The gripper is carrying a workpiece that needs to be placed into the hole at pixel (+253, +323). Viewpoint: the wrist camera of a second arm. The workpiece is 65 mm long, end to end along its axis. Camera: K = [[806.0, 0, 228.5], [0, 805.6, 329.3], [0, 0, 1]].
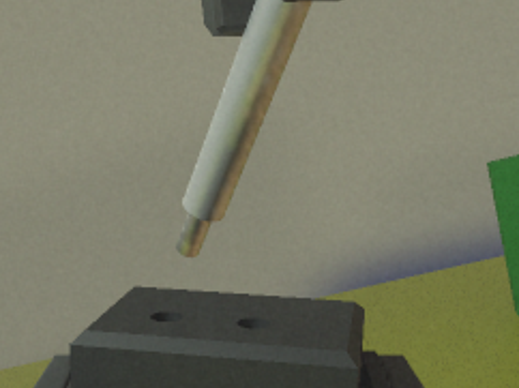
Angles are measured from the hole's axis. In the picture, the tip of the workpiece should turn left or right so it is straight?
right
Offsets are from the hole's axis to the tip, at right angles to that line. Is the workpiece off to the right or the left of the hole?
It's off to the left.
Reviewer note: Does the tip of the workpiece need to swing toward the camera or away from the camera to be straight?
The tip needs to swing 22° toward the camera.
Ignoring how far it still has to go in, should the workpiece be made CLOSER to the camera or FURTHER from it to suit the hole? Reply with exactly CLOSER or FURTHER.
CLOSER
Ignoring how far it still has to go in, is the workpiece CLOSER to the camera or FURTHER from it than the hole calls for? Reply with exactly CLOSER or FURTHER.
FURTHER
